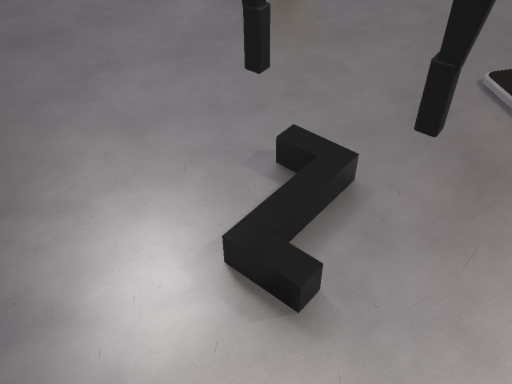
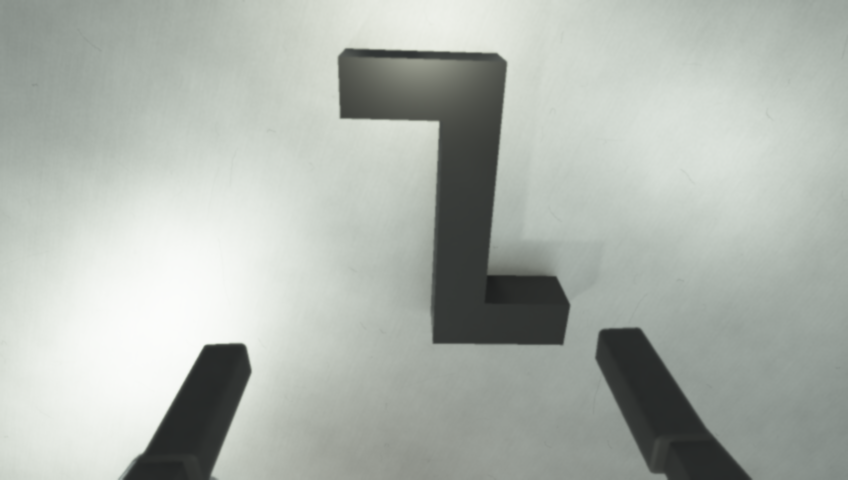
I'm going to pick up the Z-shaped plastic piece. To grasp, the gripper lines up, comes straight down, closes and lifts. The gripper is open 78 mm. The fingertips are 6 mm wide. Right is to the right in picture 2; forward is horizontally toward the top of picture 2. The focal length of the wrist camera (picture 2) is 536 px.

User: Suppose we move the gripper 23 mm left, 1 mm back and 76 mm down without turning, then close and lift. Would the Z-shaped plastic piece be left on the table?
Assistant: Yes.

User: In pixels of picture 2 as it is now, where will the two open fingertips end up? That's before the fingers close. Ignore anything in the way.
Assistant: [242, 222] and [463, 214]
